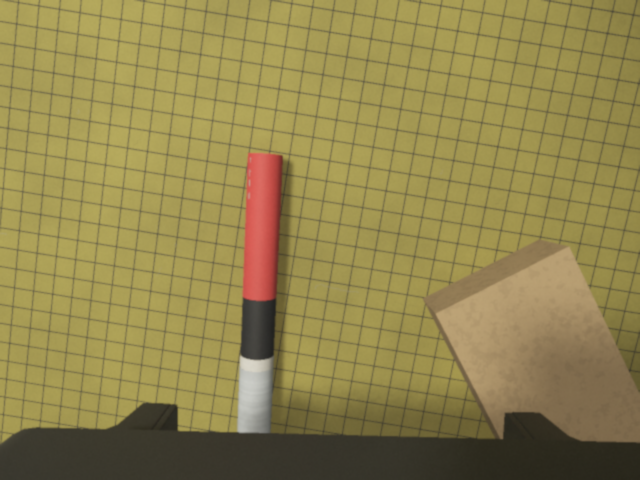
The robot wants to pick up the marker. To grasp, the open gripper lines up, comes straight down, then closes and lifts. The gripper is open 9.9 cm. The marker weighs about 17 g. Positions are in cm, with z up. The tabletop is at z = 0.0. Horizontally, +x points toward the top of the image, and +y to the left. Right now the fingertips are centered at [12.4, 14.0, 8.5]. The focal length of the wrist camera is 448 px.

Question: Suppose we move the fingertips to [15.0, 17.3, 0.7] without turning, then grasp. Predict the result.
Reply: It's held firmly, and lifts cleanly.

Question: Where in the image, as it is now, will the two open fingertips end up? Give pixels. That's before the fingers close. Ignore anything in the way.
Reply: [161, 288] and [369, 292]

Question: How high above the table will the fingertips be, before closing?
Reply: 0.7 cm
